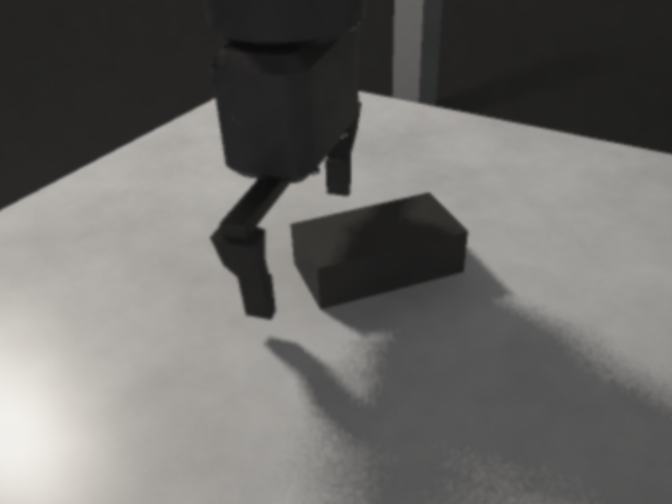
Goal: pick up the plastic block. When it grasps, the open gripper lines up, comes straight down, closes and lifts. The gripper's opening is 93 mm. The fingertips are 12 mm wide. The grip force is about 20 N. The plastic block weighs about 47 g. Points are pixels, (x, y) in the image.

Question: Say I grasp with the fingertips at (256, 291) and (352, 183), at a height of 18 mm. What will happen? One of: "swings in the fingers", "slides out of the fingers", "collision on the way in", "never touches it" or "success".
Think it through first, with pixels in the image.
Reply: Way in: clear.
The fingers overlap it by 4 mm from their tips.
They meet a corner or a slope.
That's too steep for friction to hold.
Answer: slides out of the fingers
